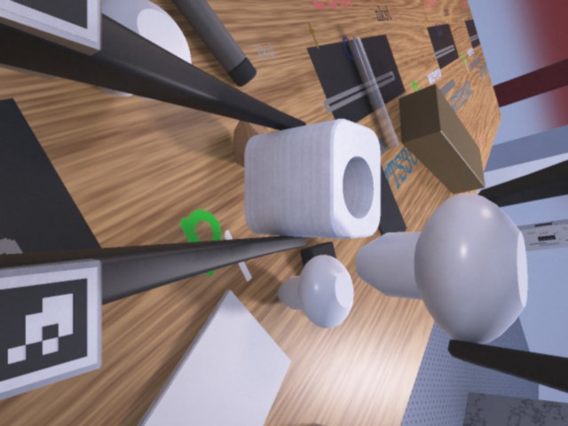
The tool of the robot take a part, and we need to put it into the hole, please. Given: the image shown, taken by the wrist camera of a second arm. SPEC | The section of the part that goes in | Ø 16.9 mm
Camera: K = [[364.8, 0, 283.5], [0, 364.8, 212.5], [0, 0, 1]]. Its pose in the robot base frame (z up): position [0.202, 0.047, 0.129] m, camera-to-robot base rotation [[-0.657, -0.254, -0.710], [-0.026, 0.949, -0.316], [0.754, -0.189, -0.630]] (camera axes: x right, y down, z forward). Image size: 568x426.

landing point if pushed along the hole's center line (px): (359, 262)
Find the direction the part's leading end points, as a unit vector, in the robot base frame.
[0.05, -0.13, -0.99]
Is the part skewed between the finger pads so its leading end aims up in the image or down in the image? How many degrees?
down, 6.0°
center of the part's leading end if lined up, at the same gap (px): (363, 187)
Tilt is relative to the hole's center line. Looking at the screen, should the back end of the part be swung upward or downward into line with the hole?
downward
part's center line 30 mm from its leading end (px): (484, 267)
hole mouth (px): (359, 187)
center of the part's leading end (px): (363, 263)
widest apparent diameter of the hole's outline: 63 px
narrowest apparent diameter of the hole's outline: 31 px
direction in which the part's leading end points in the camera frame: [-0.77, 0.05, 0.63]
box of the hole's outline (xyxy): [342, 155, 373, 218]
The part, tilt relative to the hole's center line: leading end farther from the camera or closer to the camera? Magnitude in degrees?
closer, 1.6°
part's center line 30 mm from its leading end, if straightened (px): (483, 275)
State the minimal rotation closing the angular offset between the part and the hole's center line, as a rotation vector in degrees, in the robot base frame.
[-3, 1, 0]
